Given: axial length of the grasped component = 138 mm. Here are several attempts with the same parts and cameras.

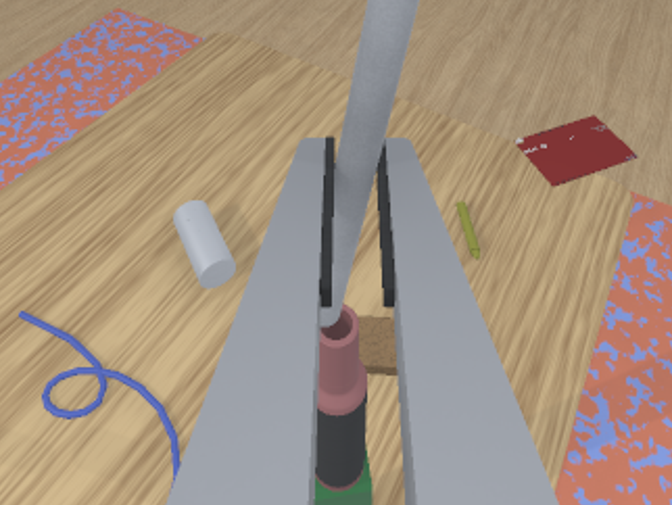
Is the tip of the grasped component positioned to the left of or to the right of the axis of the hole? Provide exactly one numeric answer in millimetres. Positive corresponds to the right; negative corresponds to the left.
-4
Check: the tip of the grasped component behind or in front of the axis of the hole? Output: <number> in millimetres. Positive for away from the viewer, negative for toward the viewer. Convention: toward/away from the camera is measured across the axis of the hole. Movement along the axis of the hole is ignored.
-7
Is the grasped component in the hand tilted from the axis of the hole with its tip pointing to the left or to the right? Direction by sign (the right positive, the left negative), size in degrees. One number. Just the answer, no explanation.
-8

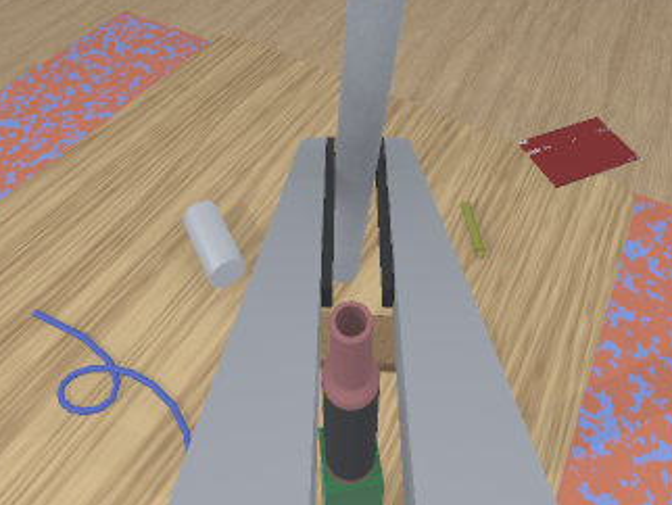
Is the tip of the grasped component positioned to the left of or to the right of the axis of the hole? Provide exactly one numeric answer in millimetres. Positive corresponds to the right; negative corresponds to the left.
-3
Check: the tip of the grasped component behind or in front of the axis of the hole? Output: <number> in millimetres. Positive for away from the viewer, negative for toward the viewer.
3
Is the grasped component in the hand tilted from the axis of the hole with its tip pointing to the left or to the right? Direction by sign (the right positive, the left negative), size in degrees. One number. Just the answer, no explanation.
-3

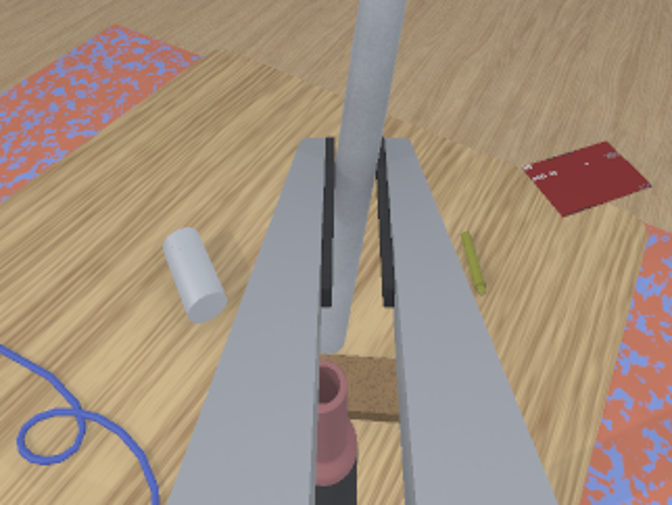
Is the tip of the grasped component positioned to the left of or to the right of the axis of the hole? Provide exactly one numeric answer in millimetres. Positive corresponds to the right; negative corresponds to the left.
2
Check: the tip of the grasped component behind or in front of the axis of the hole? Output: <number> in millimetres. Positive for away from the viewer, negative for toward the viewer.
4
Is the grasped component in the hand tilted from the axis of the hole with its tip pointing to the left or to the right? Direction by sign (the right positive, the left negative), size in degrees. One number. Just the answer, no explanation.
-7

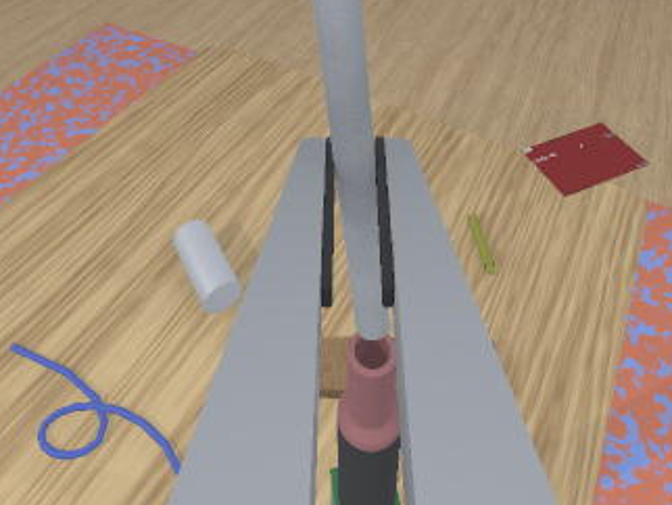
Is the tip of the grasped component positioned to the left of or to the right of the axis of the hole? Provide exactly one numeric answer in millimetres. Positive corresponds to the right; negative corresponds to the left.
0
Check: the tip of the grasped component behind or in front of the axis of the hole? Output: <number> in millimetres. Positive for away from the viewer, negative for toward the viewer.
2
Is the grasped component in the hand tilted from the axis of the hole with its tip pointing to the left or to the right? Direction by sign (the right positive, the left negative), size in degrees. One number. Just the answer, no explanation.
5
